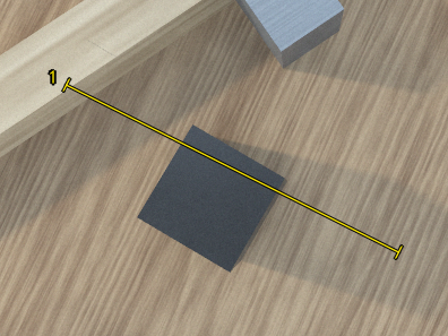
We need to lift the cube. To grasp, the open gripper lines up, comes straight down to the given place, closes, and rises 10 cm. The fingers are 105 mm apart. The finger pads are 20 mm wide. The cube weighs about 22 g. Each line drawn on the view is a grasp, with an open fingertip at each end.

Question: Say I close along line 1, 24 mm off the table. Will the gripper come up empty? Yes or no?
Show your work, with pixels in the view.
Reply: Open fingertips: (66, 85) and (398, 252)
Way in: clear.
The fingers overlap it by 5 mm from their tips.
Width at the pads: 29 mm
Once gripped, the pads press on it head-on.
Weight: about 22 g
Center of mass: (218, 197), 9 mm horizontally from the middle of where it's gripped
The pads can hold that.
Answer: No
